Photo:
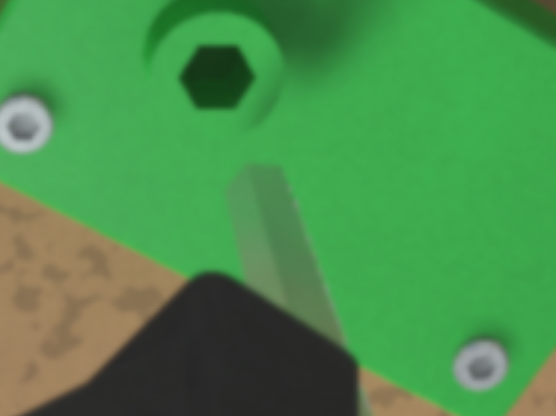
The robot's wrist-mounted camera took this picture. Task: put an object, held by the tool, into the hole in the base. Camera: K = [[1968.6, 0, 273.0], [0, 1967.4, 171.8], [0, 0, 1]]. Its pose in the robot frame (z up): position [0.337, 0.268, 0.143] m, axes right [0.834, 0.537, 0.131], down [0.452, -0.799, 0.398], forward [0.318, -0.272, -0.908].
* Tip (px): (259, 192)
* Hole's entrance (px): (217, 77)
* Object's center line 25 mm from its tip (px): (292, 304)
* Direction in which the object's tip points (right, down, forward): [-0.09, -0.26, 0.96]
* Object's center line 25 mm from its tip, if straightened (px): (309, 359)
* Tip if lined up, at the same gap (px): (223, 98)
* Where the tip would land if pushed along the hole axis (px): (252, 169)
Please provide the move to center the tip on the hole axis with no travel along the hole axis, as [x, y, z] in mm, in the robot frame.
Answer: [-6.2, 4.9, 0.0]
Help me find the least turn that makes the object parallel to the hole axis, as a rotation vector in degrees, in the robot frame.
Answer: [6, 7, 0]
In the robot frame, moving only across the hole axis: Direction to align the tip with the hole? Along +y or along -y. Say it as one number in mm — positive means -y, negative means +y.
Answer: -4.9
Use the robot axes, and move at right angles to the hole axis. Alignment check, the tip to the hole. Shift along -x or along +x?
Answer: -x
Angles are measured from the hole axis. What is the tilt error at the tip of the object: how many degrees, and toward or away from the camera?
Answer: 8.7° away from the camera
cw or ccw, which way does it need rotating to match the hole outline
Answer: ccw
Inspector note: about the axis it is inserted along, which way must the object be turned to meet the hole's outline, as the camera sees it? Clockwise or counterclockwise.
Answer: counterclockwise
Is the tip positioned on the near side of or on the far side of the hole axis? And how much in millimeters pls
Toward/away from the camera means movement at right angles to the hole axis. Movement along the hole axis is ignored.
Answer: Far side, 7.9 mm
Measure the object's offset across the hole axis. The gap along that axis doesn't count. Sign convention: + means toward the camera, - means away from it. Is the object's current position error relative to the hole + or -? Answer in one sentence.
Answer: The error is -.
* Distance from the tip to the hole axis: 7.9 mm
